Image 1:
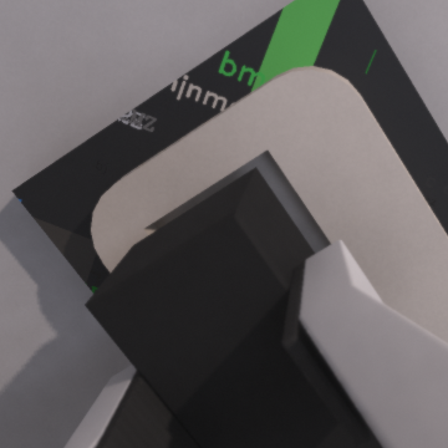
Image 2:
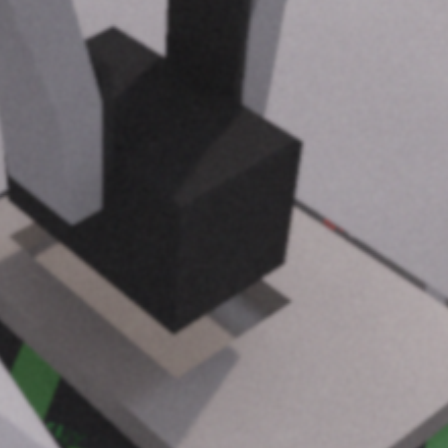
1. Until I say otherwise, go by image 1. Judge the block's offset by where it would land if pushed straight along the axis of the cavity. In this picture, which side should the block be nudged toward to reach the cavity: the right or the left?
It should be nudged toward the right.
